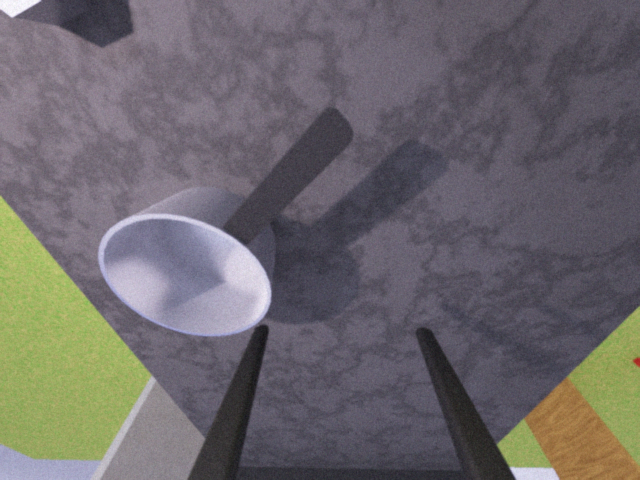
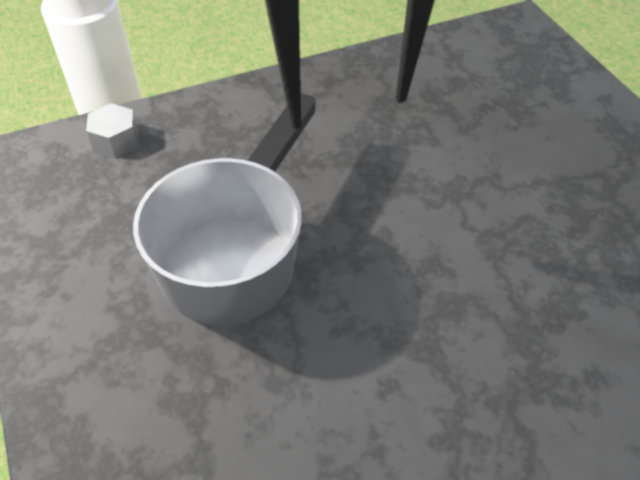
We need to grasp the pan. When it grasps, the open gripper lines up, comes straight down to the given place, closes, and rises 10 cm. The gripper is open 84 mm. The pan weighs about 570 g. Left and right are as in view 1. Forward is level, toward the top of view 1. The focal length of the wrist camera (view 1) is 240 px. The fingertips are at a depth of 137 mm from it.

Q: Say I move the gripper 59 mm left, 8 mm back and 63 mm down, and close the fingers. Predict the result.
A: It swings in the fingers, since they grip too far from its center of mass.

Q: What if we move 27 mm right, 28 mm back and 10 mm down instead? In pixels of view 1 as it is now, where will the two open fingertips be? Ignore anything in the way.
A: [317, 342] and [444, 345]

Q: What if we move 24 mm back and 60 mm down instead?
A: [286, 284] and [387, 285]

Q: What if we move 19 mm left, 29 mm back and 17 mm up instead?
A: [237, 383] and [381, 387]

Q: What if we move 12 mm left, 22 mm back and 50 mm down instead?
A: [269, 291] and [374, 292]

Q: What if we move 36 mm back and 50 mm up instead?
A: [257, 462] and [431, 467]

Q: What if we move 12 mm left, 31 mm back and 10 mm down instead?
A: [259, 344] and [383, 346]

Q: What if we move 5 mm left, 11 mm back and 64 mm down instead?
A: [279, 270] and [382, 271]

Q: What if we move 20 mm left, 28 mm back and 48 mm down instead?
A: [259, 298] and [364, 300]
